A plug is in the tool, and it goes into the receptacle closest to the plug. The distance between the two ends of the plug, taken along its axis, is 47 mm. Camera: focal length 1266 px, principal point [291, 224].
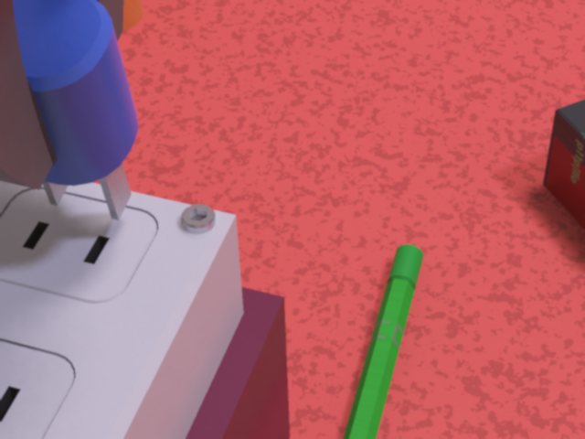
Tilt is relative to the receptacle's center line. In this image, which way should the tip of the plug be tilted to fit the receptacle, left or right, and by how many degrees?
Left, 5.0 degrees
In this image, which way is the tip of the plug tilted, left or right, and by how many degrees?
Right, 5.0 degrees
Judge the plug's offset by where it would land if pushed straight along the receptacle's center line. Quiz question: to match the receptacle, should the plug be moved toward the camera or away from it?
Toward it
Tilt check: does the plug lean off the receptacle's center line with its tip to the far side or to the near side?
Far side
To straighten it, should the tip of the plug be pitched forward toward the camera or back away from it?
The tip should be pitched forward toward the camera.
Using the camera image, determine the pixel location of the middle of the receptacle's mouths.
[66, 242]
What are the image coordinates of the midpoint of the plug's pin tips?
[91, 200]
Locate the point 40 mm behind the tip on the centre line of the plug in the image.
[43, 59]
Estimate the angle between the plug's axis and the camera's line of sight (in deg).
37.7 deg
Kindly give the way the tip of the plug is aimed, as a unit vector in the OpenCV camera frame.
[0.07, 0.56, 0.82]
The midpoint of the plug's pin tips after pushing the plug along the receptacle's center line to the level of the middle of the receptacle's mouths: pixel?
[95, 219]
